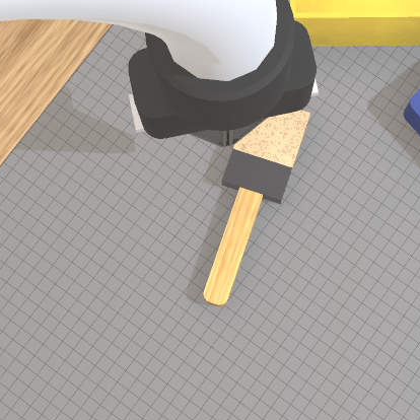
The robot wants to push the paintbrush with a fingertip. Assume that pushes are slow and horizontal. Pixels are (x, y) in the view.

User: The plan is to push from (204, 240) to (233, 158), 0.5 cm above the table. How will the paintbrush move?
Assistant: It slides, and turns clockwise by about 15° (seen from above).
